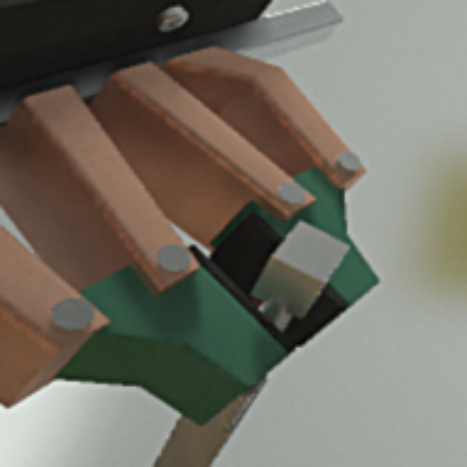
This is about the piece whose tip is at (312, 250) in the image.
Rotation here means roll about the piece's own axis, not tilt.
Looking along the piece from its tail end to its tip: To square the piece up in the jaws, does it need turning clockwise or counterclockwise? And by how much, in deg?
Counterclockwise, 16°

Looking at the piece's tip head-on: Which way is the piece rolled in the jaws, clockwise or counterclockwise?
Counterclockwise

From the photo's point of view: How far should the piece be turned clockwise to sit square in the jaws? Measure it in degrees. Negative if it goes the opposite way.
+16

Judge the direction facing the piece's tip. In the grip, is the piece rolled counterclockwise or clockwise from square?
Counterclockwise
